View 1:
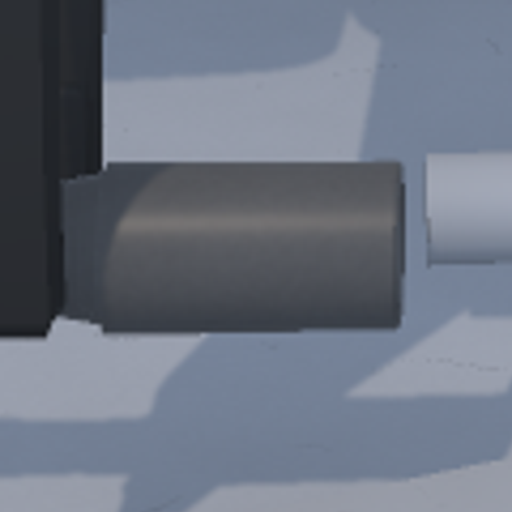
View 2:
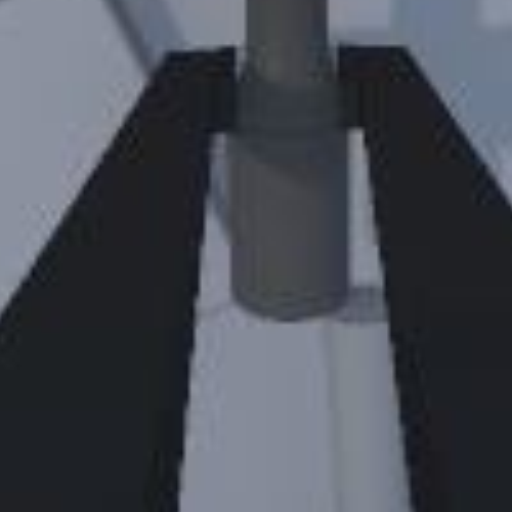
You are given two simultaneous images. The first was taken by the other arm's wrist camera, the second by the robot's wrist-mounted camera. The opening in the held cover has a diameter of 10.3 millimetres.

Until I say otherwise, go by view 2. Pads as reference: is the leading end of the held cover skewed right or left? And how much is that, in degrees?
0°

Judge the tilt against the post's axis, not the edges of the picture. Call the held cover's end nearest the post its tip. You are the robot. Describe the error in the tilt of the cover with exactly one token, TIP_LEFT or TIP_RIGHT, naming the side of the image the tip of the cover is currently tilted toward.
TIP_LEFT

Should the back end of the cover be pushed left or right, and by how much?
Left, 3°
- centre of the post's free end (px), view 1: [426, 209]
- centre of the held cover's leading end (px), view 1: [401, 245]
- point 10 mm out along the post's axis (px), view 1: [301, 212]
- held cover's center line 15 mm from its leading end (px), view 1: [204, 247]
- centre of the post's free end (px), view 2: [362, 304]
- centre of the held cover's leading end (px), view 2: [291, 292]
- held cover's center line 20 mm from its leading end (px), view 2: [288, 130]
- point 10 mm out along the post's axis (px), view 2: [357, 225]
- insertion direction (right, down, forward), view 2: [0.07, 0.95, 0.29]
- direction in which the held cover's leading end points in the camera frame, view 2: [0.01, 0.96, 0.29]
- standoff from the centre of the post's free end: 2.1 mm
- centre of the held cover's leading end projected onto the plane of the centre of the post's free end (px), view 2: [292, 309]
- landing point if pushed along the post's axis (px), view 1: [428, 244]
